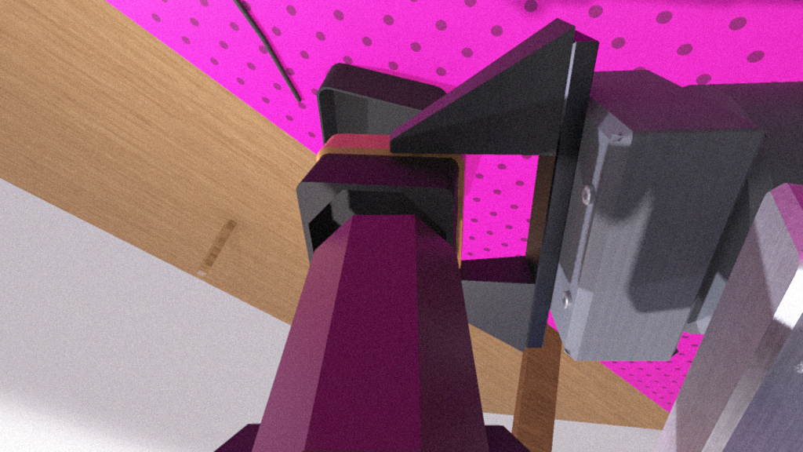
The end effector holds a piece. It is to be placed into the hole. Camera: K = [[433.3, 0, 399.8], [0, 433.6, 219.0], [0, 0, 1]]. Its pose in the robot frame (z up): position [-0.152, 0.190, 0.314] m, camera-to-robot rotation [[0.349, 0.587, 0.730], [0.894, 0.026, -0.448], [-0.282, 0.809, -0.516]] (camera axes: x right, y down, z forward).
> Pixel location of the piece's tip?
(386, 273)
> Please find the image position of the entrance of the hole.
(377, 251)
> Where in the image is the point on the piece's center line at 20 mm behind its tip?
(382, 331)
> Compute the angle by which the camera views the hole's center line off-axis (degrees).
38
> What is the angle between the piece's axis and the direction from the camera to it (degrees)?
39
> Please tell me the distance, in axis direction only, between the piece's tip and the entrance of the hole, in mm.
8.0
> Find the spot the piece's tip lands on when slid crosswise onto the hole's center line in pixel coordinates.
(370, 269)
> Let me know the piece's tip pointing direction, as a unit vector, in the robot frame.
[0.32, -0.38, -0.87]
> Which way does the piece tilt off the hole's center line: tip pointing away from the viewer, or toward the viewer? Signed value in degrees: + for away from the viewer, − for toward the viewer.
3
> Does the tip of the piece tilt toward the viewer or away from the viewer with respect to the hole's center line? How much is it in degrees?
3 deg away
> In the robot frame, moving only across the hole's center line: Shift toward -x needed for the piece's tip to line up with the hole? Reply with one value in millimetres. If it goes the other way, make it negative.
1.8
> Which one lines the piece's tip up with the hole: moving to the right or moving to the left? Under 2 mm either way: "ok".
left
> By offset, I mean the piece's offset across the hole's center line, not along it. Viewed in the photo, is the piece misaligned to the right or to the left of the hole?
Right
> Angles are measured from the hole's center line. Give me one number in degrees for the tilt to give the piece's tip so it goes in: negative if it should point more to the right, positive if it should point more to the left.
-9°
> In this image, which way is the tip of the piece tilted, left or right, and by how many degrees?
Left, 9 degrees
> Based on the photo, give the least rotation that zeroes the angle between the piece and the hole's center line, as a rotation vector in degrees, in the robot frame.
[8, -2, 4]
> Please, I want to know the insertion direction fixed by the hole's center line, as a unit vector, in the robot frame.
[0.37, -0.23, -0.90]
